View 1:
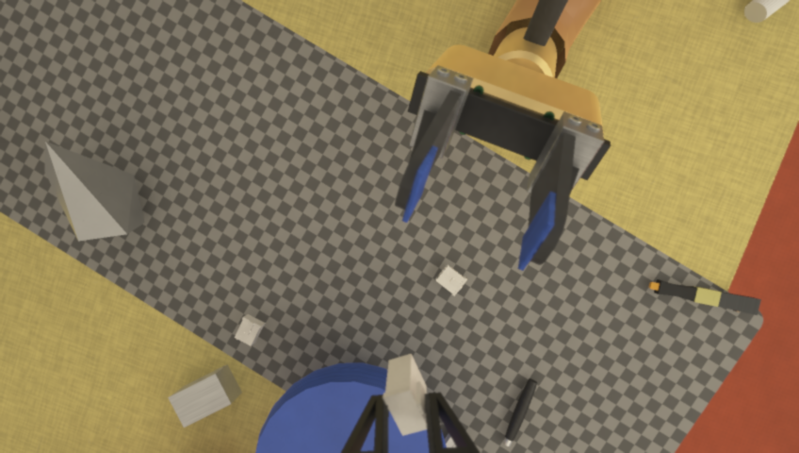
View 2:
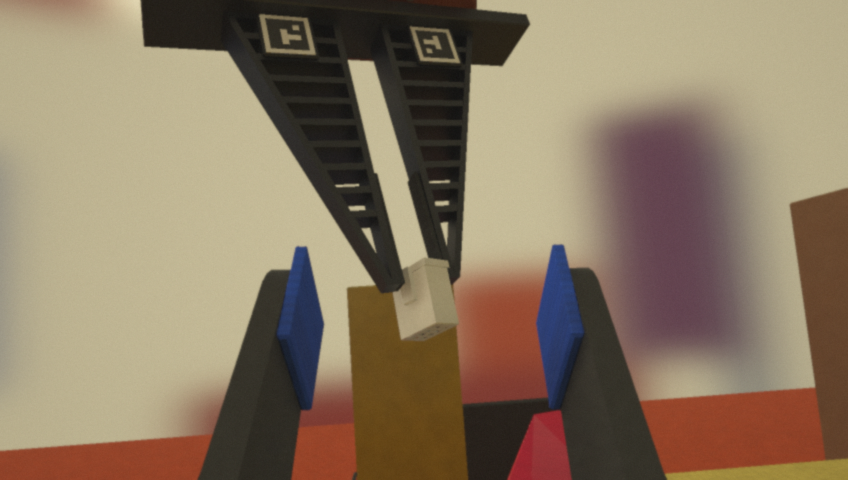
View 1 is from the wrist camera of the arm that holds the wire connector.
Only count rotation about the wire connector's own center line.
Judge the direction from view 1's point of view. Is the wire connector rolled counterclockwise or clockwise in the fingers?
Counterclockwise
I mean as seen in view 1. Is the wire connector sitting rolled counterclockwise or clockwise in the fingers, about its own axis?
Counterclockwise
